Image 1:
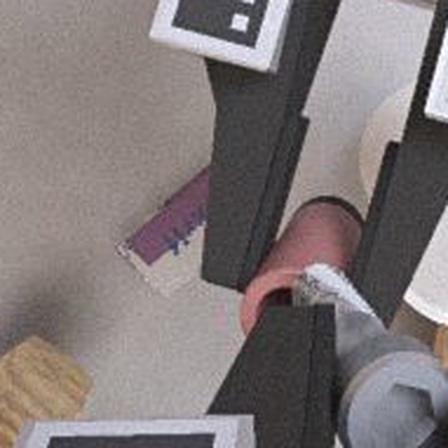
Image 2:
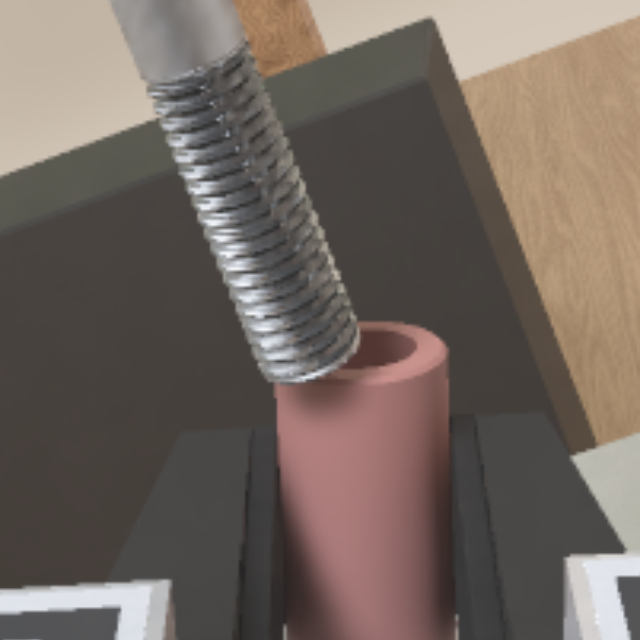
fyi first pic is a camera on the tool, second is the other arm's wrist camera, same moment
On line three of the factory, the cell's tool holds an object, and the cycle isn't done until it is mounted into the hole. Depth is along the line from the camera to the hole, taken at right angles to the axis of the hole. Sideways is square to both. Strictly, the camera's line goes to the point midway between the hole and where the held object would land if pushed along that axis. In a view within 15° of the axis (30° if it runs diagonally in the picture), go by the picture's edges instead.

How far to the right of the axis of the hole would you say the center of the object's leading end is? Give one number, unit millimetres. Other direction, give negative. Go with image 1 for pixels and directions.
2.5
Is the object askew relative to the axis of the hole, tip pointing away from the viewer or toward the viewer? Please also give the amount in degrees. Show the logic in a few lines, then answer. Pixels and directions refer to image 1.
Tip at (319, 290)
30 mm back along its center line: (363, 358)
If it were straight, that would be at (273, 393)
The difference has a component of 62.4 px toward the viewer
At about 8.57 px/mm, that's 62.4 / 8.57 = 7.3 mm
Its back end leans asin(7.3 / 30) = 14° that way, so its tip points away from the viewer
So: away, 14°
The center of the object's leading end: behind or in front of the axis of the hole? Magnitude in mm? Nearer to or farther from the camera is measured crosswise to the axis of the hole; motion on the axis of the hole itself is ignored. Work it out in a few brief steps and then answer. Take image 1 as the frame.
Image 1: tip at (319, 290), hole at (286, 316)
Image 2: tip at (312, 354), hole at (360, 348)
Let g be the gap along the axis, d the offset away from image 1's camera, and s the offset to the right in image 1
s ≈ 2.5 mm
In image 1 it looks -4.9 mm out along the axis: 0.42 g + 0.91 d - 0.02 s = -4.9
In image 2 it looks -0.2 mm out along the axis: 0.94 g + 0.33 d + 0.06 s = -0.2
Solving: g = 1.8 mm, d = -6.2 mm
So: in front, 6.2 mm
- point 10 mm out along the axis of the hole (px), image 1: (271, 347)
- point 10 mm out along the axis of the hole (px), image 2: (356, 222)
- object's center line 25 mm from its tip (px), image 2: (193, 54)
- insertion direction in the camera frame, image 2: [0.03, 0.99, 0.09]
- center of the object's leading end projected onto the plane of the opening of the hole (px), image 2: (313, 377)
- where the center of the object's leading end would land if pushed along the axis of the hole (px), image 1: (321, 285)
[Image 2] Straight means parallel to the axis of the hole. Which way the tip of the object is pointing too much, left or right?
It points too much to the right.
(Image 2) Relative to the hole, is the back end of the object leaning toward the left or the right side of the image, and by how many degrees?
Toward the left side, 17 degrees
